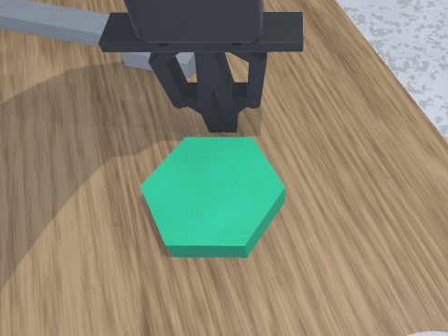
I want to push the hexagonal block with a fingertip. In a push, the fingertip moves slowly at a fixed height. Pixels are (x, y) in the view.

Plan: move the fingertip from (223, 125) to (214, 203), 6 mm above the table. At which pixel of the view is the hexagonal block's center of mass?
(214, 194)

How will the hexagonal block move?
It slides along with almost no turn.
